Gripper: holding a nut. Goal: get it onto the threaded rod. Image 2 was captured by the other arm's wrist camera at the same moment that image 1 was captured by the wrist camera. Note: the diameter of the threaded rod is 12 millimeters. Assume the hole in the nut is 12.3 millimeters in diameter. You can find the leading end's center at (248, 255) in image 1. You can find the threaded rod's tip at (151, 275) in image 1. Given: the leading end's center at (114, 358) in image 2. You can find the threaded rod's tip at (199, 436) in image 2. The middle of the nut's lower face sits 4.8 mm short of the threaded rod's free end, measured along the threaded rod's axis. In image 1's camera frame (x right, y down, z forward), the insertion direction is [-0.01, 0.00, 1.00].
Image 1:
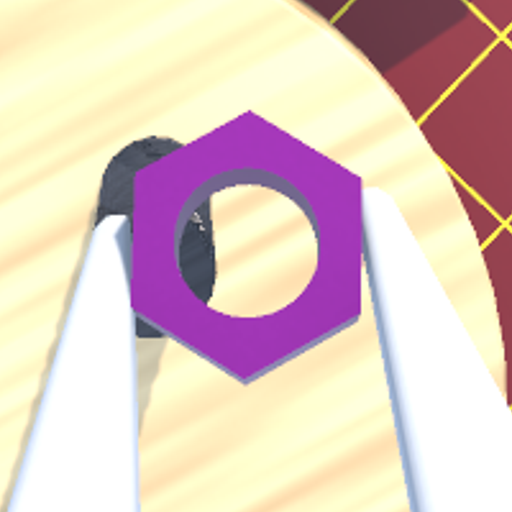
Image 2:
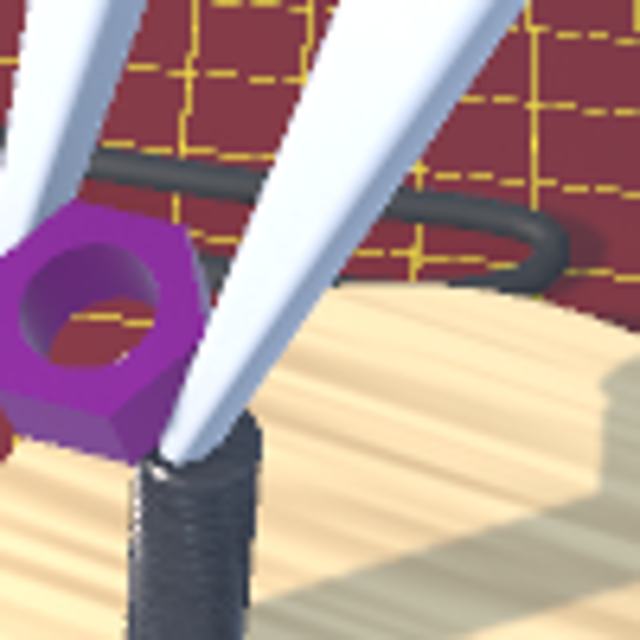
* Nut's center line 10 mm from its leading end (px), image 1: (246, 242)
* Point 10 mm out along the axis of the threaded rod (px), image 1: (149, 304)
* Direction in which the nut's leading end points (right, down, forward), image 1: [0.03, 0.33, 0.94]
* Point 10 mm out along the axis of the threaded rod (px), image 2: (204, 362)
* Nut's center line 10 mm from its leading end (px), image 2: (89, 306)
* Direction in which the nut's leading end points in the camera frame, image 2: [0.23, 0.32, 0.92]
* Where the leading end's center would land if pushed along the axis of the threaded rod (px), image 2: (113, 394)
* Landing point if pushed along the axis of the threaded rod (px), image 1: (246, 242)
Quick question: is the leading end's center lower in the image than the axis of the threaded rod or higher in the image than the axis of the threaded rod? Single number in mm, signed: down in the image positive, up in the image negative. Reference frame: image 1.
-3.0
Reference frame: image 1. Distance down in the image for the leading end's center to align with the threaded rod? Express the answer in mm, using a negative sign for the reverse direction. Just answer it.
+3.0
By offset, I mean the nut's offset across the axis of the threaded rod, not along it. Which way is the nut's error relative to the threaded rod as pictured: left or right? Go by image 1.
Right
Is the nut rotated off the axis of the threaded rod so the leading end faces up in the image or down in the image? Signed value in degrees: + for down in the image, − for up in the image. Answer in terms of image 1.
+19
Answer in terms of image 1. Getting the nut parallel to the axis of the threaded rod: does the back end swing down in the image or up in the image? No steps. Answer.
Down
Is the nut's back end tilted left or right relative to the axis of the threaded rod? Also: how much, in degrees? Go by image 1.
2° left
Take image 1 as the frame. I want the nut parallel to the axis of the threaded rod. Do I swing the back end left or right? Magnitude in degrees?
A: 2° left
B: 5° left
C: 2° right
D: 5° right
C
